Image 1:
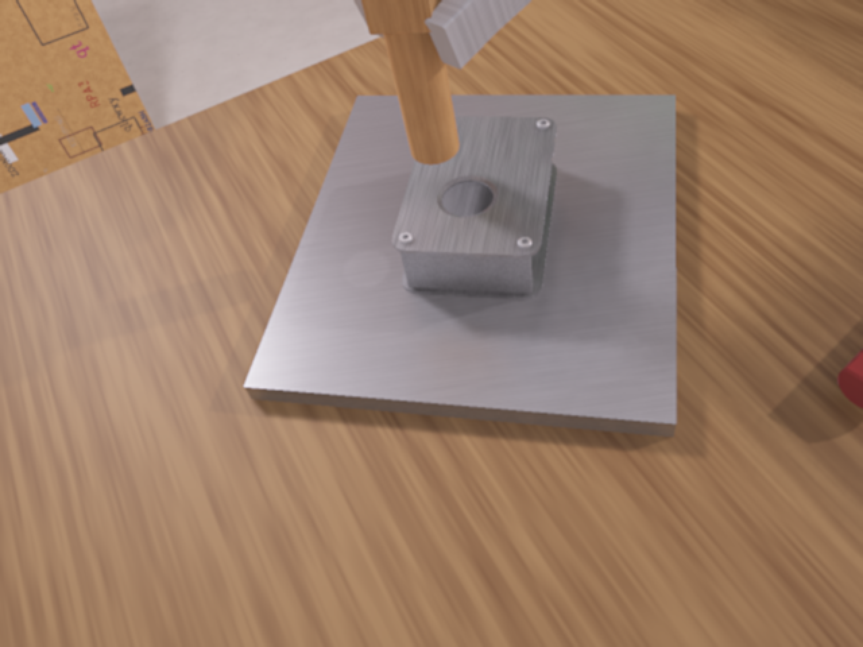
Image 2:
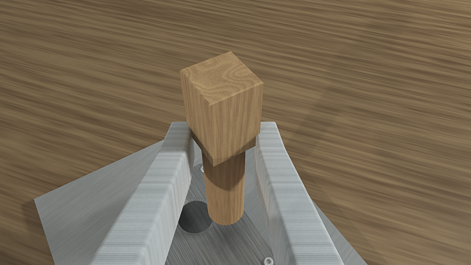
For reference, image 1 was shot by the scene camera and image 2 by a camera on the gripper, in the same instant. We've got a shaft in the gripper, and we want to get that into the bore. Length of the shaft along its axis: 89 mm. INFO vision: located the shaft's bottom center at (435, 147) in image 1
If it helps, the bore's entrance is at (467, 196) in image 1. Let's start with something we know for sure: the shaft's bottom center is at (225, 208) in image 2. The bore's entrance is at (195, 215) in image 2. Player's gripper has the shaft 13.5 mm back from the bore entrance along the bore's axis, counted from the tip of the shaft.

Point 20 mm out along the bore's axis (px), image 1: (462, 155)
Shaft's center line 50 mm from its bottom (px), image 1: (411, 31)
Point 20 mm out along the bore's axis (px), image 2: (192, 197)
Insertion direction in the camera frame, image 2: [0.00, 0.64, 0.77]
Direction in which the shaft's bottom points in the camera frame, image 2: [0.00, 0.67, 0.75]
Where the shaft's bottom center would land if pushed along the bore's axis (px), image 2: (226, 220)
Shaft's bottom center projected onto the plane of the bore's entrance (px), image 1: (439, 175)
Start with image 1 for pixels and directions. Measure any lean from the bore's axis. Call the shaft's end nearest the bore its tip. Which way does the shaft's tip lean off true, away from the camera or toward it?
Away
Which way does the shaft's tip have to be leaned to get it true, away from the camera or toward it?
Toward
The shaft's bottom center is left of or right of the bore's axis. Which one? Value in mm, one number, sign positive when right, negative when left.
-10
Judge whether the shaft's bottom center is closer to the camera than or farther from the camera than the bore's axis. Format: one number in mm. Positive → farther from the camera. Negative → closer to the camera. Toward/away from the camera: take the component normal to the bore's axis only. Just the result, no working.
+15
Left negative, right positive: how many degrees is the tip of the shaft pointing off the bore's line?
2°
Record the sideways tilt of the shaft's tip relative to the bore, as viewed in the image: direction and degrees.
Right, 2°
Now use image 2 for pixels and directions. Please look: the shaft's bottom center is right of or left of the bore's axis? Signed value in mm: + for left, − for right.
-17
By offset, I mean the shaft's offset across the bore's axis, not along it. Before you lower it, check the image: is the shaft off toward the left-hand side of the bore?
No
